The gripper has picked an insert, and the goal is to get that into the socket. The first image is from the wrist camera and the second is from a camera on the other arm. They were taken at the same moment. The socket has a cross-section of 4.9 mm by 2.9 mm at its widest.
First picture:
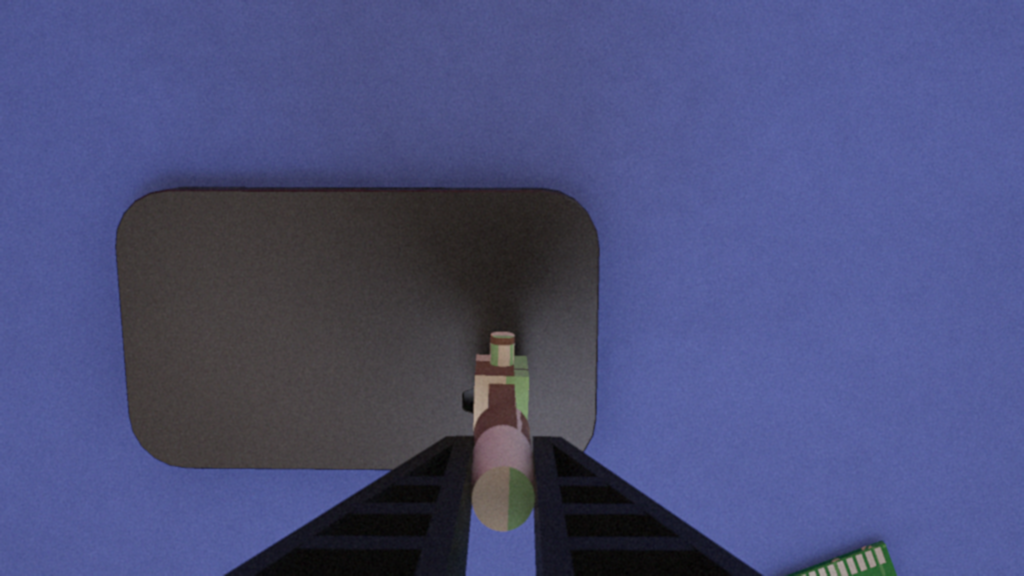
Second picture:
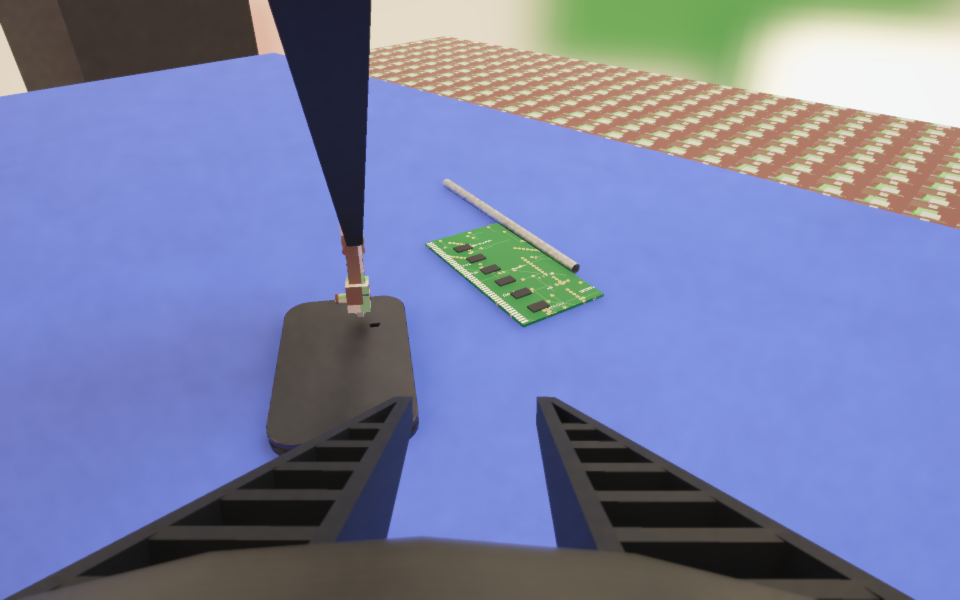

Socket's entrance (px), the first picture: x=470, y=401
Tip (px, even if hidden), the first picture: x=500, y=373
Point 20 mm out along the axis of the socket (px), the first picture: x=462, y=436
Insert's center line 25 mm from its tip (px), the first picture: x=501, y=417
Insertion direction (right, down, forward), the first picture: [0.02, -0.18, 0.98]
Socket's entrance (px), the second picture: x=374, y=325
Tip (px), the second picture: x=360, y=315
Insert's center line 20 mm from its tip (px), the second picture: x=356, y=277
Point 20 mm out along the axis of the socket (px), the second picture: x=370, y=287
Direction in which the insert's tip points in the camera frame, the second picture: [-0.01, 0.86, 0.52]
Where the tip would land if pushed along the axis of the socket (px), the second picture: x=361, y=318
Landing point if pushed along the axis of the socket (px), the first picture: x=500, y=371
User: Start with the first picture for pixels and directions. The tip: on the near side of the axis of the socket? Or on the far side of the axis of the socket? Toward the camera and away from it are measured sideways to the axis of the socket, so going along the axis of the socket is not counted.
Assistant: Near side
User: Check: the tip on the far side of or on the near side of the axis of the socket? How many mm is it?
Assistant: 7 mm to the near side
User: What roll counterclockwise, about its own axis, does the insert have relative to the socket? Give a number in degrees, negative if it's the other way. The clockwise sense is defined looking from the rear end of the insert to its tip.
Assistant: -2
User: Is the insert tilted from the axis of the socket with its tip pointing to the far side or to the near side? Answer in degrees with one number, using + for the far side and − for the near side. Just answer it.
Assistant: 0
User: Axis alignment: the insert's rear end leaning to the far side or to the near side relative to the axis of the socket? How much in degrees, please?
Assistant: 0 degrees
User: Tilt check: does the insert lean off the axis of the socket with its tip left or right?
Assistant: Left
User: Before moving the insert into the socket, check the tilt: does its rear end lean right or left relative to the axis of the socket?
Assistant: Right
